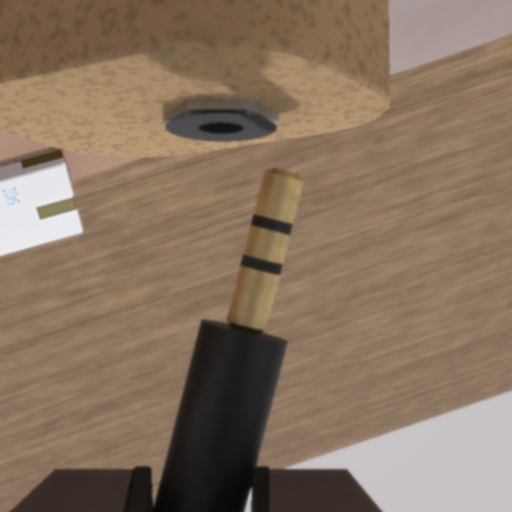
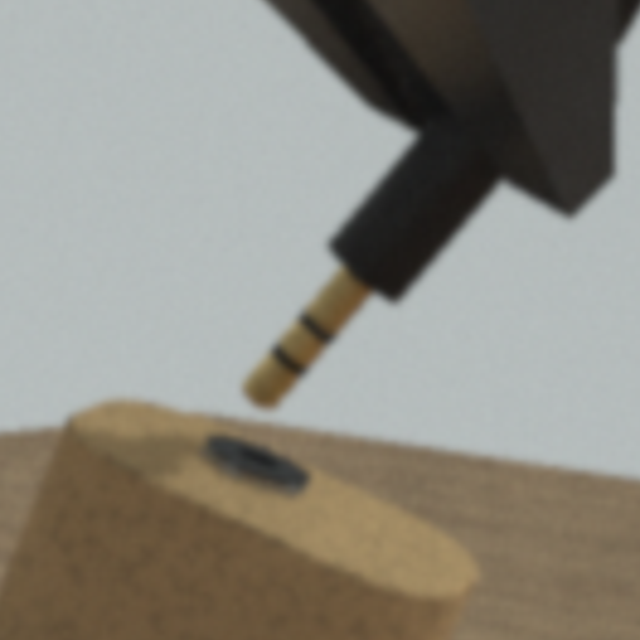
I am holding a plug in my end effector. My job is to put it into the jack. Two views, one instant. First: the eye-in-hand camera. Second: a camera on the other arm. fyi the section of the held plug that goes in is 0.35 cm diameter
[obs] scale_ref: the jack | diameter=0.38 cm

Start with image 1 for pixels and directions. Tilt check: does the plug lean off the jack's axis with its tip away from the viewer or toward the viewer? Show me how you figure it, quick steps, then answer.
If it were straight, the plug would be seen about 77° from end-on
It's seen about 87° from end-on
Its rear end leans 87 - 77 = 10° away from the viewer, so its tip points toward the viewer
Answer: toward
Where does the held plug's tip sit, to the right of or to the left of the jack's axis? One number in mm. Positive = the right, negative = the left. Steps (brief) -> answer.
Tip at [285, 171], jack at [221, 127]
Gap along the axis ≈ 3.1 mm
Pushed straight in, it lands at [285, 135]
Its miss has a component of 64.1 px to the right
Scale that way ≈ 11.88 px/mm
Offset = 64.1 / 11.88 = 5.4 mm
Answer: +5.4
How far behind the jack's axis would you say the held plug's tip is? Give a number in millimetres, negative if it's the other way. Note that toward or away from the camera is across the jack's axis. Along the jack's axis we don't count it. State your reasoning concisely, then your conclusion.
Image 1: tip at [285, 171], jack at [221, 127]
Image 2: tip at [254, 400], jack at [258, 458]
Let g be the gap along the axis, d the offset away from image 1's camera, and s the offset to the right in image 1
s ≈ 5.4 mm
In image 1 it looks 3.6 mm out along the axis: 0.97 g + 0.25 d - 0.01 s = 3.6
In image 2 it looks -2.1 mm across the axis (right is positive): 0.69 d - 0.73 s = -2.1
Solving: g = 3.1 mm, d = 2.7 mm
Answer: +2.7
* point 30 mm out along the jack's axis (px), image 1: [219, 493]
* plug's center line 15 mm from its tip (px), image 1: [241, 342]
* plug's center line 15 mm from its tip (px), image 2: [371, 263]
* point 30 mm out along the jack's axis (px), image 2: [402, 115]
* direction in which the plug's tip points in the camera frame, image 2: [-0.61, 0.72, 0.33]
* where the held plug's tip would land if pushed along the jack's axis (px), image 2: [240, 434]
